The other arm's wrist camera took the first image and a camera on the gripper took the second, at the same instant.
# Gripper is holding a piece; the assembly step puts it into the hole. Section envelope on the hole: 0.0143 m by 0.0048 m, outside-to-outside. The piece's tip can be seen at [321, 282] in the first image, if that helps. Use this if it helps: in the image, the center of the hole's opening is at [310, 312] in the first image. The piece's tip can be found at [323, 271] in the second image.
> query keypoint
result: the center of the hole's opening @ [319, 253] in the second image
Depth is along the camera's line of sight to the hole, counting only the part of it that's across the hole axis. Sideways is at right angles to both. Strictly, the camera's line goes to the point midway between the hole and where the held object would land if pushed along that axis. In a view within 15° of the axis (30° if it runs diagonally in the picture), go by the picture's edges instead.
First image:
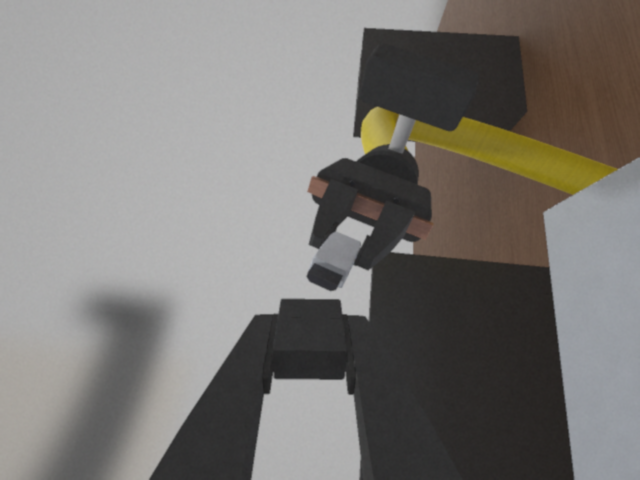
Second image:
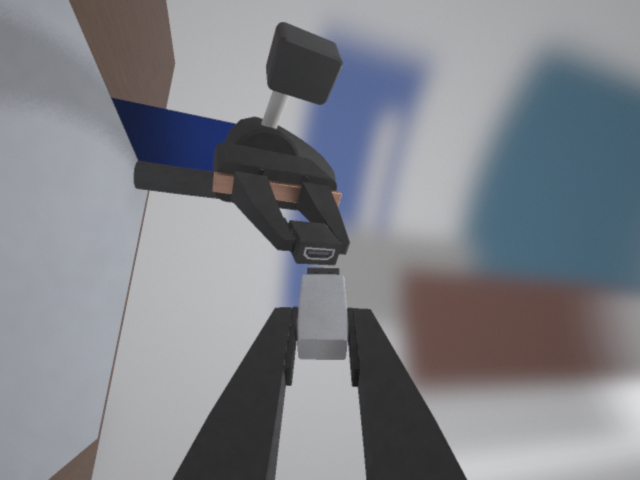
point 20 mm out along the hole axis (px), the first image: [311, 280]
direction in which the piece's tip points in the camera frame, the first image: [-0.31, 0.37, -0.87]
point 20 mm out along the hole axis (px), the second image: [333, 277]
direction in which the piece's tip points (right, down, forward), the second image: [0.02, -0.48, 0.88]
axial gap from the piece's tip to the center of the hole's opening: 17.3 mm
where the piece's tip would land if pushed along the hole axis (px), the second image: [311, 251]
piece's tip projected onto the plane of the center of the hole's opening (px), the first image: [321, 310]
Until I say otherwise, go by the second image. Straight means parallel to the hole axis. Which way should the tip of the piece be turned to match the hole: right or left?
Left
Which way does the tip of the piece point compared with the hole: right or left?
Right
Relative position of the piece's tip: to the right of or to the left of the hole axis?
left
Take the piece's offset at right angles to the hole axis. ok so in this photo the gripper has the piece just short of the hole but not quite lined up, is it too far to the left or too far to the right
too far to the left
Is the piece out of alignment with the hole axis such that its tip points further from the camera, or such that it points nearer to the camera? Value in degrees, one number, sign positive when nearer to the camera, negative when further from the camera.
-10
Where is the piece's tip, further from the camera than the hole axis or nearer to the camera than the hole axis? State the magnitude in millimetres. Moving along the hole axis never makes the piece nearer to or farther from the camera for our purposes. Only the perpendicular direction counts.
nearer, 3.5 mm
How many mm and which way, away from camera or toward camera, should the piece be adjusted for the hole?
3.5 mm away from the camera.
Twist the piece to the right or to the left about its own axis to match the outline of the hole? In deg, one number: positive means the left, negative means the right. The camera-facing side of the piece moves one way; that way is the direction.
-15
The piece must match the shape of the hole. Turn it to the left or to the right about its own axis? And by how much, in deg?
right, 15°
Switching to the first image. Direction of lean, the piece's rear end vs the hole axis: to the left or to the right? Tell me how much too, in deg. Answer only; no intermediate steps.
right, 19°
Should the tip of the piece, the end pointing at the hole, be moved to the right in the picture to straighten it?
Yes
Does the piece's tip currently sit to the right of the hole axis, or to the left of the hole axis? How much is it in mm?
right, 4.2 mm
